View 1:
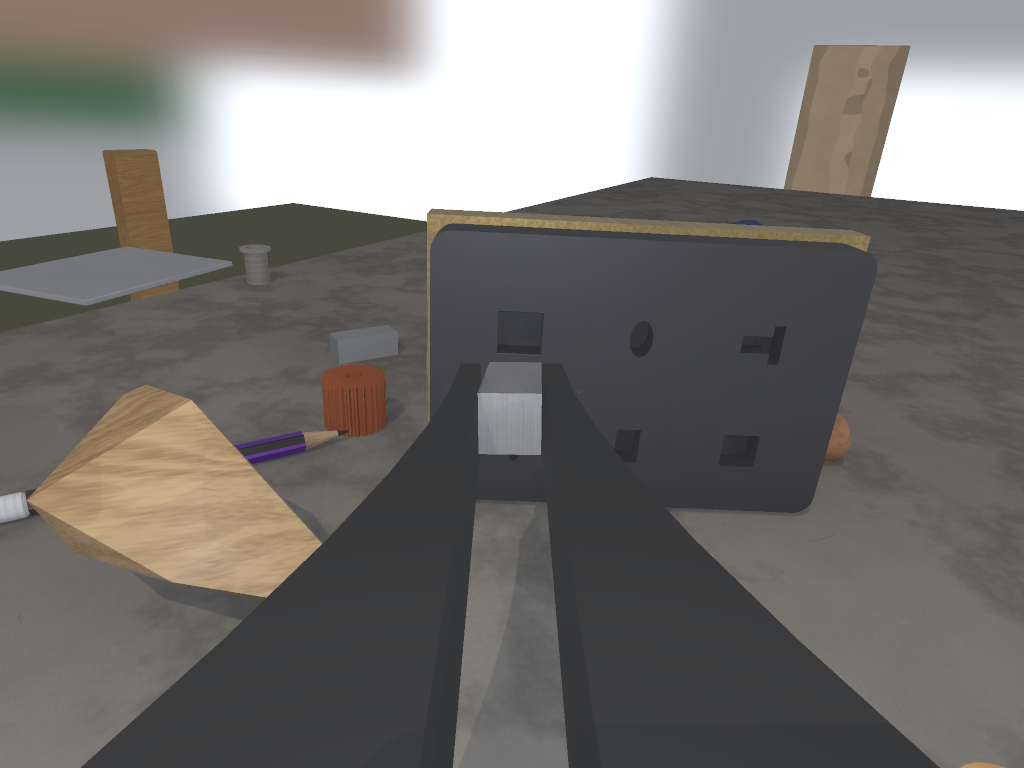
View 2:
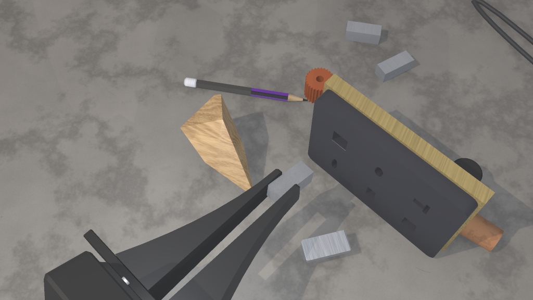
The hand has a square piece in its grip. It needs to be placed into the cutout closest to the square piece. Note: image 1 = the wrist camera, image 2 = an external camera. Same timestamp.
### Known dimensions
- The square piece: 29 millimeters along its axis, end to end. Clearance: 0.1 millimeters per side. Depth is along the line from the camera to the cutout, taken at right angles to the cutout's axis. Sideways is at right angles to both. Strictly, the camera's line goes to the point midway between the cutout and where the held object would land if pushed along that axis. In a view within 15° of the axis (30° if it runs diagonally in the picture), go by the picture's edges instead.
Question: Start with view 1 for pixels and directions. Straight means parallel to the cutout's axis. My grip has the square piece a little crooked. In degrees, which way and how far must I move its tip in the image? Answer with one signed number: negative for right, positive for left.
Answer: 2°

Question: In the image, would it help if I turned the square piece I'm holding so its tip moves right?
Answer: No

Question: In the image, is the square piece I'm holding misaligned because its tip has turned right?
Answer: Yes

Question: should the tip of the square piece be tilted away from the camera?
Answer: no

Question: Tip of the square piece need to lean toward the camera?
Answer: Yes

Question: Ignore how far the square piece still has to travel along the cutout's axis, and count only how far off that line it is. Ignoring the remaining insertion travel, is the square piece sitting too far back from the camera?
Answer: Yes.

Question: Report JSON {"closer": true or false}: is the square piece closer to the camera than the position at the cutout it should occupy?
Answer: {"closer": false}

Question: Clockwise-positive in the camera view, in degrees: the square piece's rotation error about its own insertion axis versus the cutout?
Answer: -3°

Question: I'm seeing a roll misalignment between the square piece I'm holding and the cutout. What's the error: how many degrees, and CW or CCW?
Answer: 3° CCW

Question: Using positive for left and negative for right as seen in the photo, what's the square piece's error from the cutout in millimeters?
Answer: +1.5 mm

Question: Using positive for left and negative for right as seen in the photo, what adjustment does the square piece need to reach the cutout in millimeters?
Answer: -1.5 mm

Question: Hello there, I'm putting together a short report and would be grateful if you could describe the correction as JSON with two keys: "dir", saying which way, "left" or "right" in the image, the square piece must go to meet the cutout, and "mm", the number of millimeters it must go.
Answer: {"dir": "right", "mm": 1.5}
